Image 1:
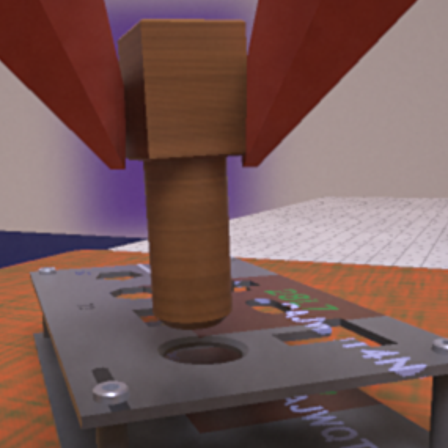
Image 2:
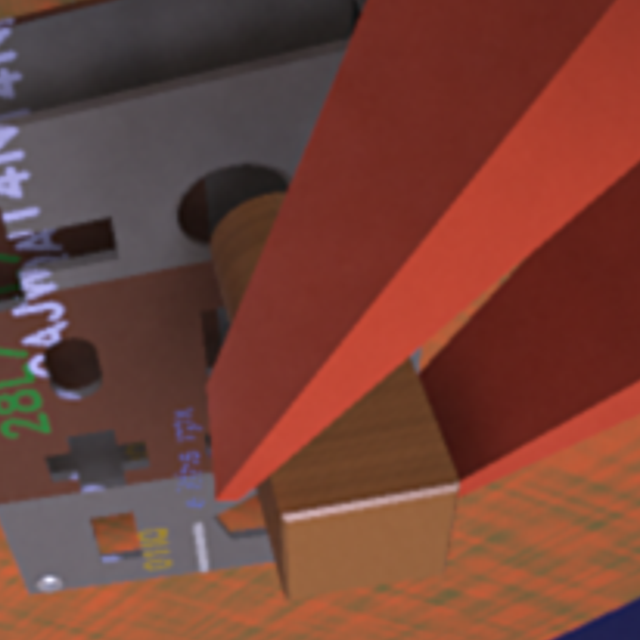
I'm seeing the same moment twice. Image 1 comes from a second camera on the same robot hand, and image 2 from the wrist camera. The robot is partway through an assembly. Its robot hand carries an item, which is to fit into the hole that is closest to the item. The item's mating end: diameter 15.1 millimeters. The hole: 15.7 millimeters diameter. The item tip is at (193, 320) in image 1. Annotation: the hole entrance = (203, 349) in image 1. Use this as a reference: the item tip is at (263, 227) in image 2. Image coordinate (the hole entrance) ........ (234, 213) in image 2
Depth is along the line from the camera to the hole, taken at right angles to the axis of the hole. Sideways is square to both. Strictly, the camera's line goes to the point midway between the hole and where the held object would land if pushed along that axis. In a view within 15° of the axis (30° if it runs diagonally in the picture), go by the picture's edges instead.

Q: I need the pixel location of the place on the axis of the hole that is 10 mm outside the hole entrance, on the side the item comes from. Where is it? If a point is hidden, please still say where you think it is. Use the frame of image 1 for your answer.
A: (202, 299)
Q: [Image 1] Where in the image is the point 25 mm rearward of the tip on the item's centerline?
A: (186, 188)
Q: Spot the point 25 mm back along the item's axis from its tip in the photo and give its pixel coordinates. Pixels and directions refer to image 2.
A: (307, 364)
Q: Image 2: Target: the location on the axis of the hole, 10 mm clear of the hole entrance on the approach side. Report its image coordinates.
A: (245, 264)
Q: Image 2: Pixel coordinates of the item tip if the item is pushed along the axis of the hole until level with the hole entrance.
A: (255, 193)
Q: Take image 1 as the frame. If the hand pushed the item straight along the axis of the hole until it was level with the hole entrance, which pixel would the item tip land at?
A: (193, 355)
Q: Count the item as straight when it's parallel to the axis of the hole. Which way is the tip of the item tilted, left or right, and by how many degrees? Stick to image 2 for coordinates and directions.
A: Left, 3 degrees
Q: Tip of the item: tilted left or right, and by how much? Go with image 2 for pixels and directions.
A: Left by 3°
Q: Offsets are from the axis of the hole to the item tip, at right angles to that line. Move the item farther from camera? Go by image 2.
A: Yes
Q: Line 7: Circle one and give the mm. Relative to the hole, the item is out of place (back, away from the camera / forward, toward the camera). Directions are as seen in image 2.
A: Forward, toward the camera, 3 mm
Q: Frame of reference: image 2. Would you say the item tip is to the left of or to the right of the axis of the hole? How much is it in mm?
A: Right, 3 mm
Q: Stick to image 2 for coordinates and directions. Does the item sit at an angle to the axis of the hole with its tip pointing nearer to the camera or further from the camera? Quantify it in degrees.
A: Further, 1 degree
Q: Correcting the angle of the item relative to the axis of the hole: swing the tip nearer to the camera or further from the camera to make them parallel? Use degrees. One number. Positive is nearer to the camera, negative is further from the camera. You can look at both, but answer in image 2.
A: +1
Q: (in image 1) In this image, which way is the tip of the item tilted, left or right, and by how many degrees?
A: Right, 2 degrees
